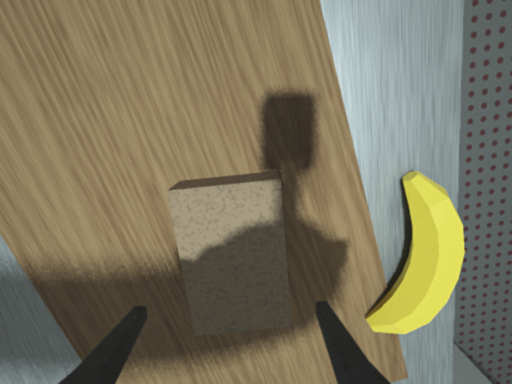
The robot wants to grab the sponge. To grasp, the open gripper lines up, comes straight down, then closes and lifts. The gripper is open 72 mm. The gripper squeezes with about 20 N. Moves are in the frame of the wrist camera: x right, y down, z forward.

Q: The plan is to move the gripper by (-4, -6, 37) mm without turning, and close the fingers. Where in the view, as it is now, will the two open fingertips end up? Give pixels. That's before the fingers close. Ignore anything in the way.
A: (167, 270) and (293, 266)

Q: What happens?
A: The fingers miss it, and close on air.

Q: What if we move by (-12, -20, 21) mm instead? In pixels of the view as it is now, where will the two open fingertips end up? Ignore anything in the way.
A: (140, 252) and (281, 249)

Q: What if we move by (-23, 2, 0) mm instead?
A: (92, 317) and (261, 312)

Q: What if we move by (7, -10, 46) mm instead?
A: (191, 258) and (309, 255)
